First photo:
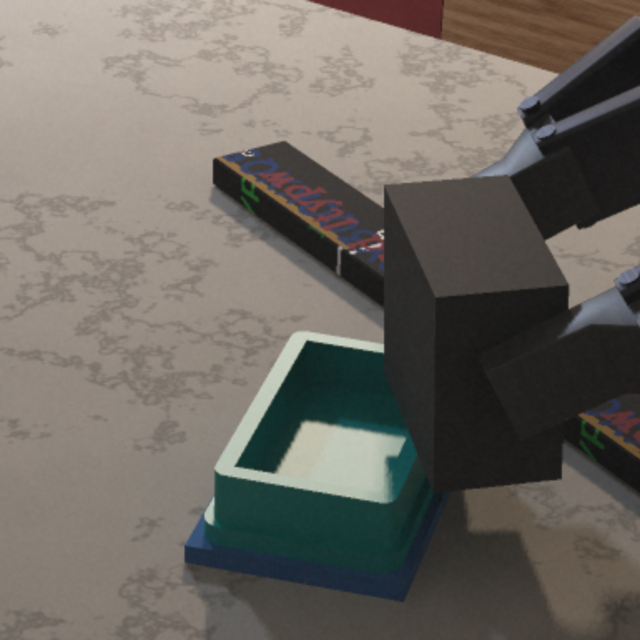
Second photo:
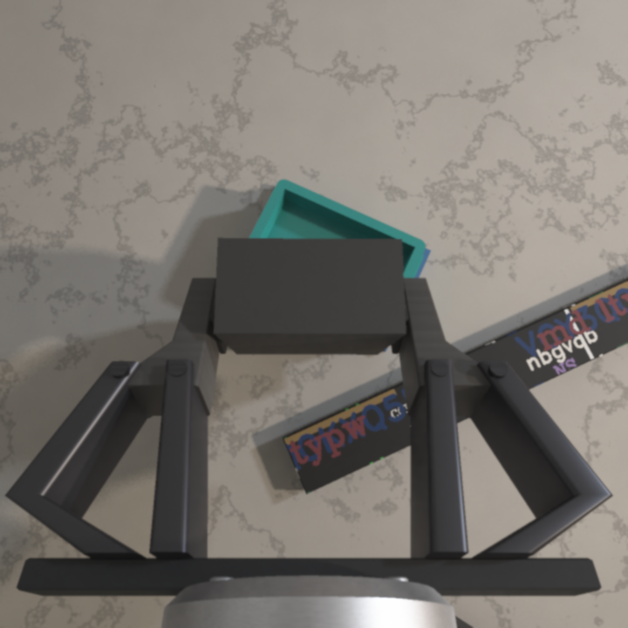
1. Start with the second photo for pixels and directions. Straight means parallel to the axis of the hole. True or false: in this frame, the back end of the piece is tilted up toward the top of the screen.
True
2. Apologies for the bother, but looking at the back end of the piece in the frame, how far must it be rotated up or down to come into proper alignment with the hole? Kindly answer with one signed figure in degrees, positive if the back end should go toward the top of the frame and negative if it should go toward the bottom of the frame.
-3°
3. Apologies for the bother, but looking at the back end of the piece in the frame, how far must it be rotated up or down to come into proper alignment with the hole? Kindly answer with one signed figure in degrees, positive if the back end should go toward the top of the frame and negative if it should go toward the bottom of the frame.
-3°
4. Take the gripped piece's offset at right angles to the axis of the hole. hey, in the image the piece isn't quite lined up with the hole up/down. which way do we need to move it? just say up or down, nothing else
up
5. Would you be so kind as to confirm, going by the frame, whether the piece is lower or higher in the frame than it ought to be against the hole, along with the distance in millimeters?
Lower, 26.2 mm
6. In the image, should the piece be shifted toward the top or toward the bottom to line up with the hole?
Toward the top
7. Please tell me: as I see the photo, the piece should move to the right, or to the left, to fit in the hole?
To the right
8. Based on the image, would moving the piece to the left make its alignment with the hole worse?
Yes
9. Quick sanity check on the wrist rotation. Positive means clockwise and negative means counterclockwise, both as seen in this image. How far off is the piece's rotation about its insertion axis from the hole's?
-25°
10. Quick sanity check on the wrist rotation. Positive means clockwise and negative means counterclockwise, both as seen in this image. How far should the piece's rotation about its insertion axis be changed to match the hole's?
25°
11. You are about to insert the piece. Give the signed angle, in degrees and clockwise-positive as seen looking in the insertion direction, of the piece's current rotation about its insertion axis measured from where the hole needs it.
-25°
